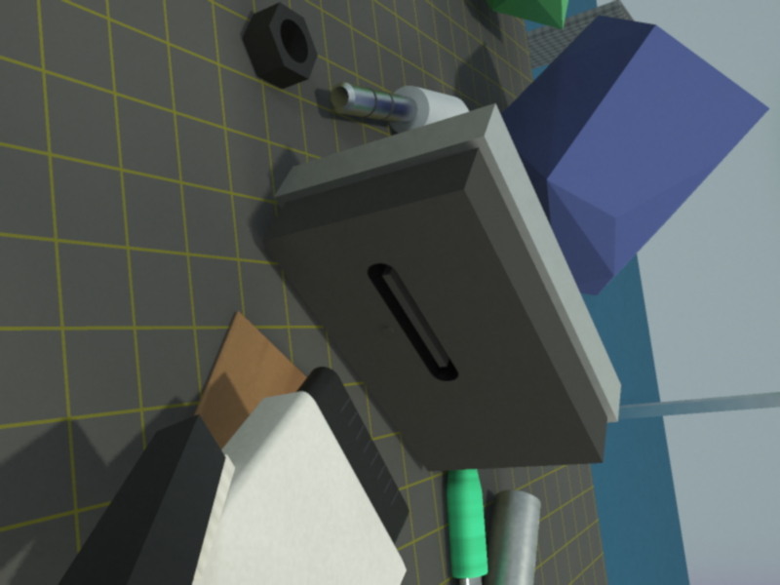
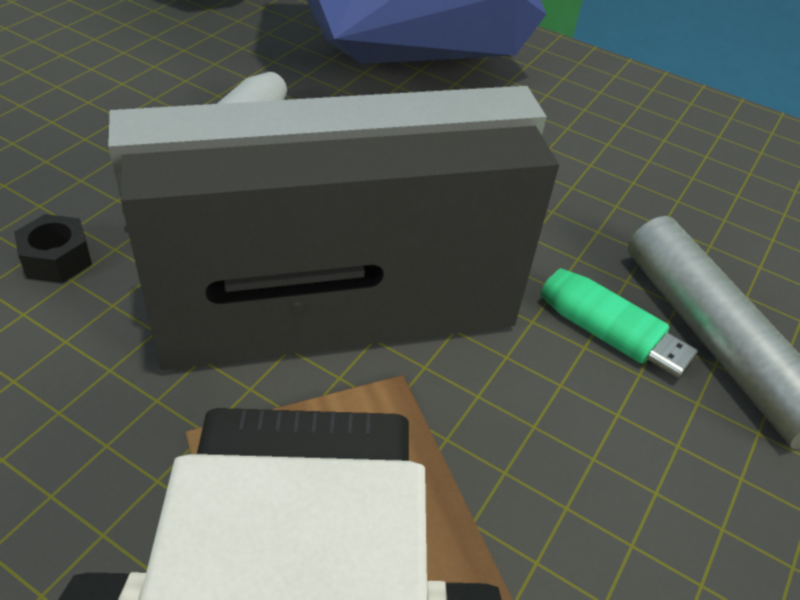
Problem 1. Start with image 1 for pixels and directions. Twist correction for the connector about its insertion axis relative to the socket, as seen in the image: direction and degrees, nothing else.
clockwise 2.0°

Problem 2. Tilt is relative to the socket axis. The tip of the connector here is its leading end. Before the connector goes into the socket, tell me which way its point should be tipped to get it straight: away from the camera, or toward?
Toward

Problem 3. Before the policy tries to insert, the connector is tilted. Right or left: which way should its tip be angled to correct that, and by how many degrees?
Left, 7.9 degrees

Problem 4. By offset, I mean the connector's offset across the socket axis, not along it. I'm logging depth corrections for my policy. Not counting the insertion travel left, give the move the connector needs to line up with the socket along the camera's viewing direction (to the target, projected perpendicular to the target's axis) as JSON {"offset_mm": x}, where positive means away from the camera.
{"offset_mm": 2}

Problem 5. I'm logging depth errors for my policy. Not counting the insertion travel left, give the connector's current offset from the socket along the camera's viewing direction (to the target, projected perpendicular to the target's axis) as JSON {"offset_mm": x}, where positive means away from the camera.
{"offset_mm": -2}

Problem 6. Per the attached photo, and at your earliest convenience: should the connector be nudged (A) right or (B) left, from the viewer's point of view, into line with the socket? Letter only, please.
A

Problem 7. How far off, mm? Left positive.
2 mm
